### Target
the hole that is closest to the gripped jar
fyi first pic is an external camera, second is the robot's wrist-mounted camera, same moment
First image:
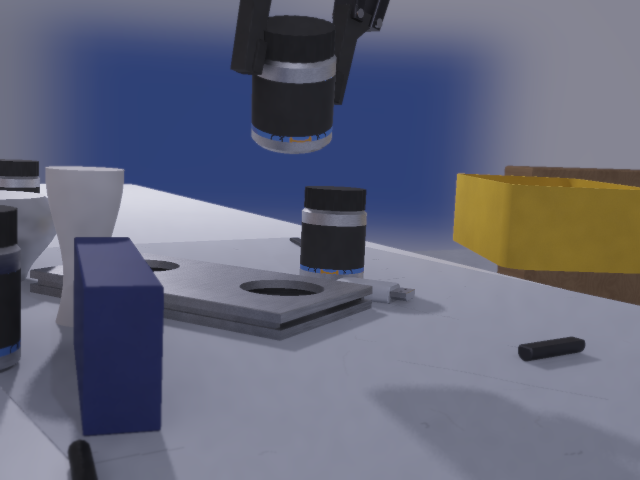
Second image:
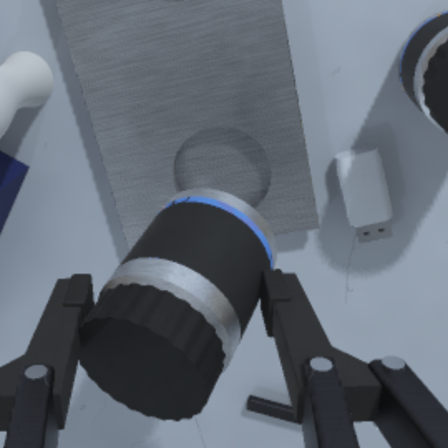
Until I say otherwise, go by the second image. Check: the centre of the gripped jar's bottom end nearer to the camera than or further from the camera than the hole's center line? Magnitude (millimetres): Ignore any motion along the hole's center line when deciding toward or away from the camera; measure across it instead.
Nearer, 5 mm
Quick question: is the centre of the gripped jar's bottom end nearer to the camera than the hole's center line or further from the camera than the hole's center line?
Nearer
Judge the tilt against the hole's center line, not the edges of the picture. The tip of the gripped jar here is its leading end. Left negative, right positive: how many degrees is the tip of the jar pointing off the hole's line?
11°
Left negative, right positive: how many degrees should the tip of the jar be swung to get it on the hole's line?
-11°
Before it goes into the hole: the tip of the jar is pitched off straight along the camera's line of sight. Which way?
Toward the lens
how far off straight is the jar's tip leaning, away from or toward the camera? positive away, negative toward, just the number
-19°
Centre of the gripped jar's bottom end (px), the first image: [291, 139]
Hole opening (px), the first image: [282, 287]
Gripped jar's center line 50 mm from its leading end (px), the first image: [295, 35]
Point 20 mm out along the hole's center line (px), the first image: [283, 246]
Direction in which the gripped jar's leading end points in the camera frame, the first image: [-0.05, 0.87, 0.48]
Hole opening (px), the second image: [221, 175]
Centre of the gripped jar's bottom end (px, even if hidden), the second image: [218, 237]
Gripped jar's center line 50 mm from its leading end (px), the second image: [146, 357]
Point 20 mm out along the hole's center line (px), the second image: [216, 191]
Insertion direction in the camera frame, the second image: [0.15, -0.40, 0.90]
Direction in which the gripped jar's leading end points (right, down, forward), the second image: [0.40, -0.59, 0.70]
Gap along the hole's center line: 71 mm
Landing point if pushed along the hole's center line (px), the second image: [235, 167]
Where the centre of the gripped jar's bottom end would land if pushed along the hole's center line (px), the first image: [285, 285]
